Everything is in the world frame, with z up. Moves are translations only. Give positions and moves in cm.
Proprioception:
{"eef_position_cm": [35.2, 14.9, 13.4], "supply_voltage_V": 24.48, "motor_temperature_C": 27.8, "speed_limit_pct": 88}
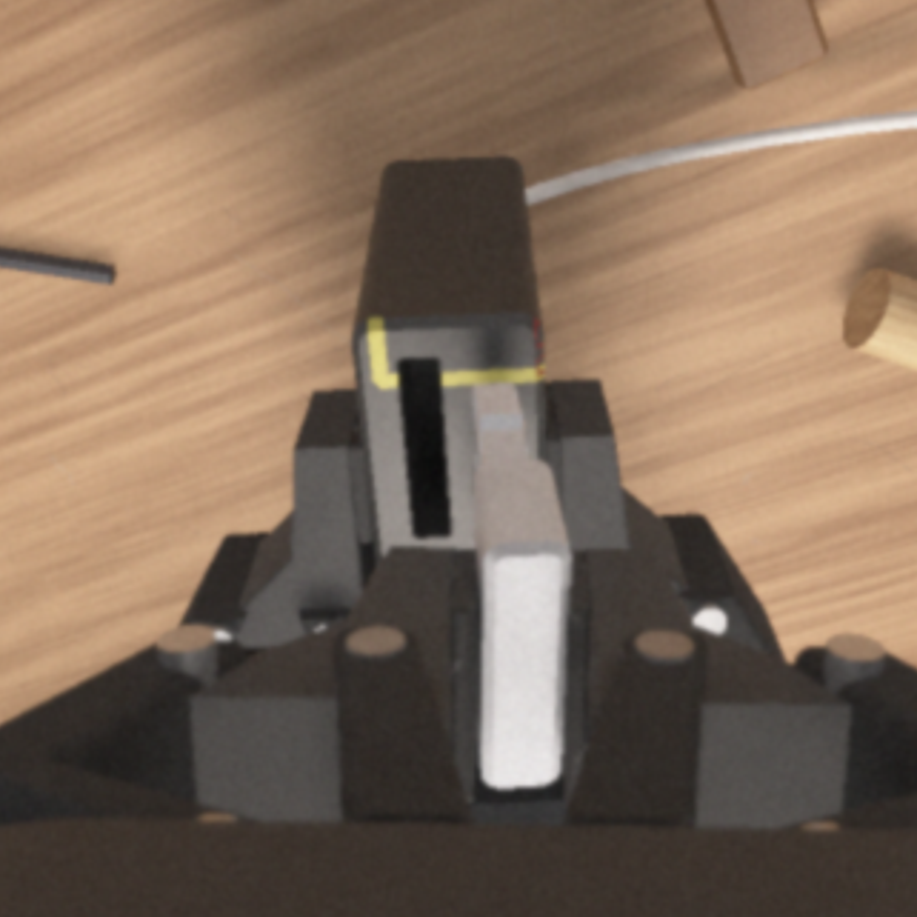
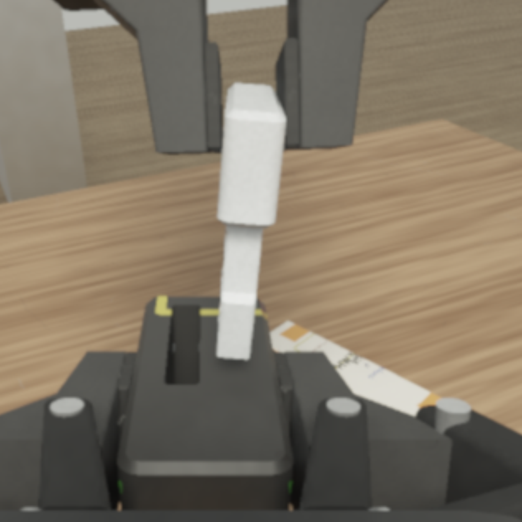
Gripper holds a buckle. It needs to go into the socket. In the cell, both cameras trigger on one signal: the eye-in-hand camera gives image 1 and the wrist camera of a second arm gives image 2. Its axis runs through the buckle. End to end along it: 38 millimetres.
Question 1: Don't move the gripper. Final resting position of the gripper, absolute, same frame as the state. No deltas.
[35.2, 14.9, 13.4]
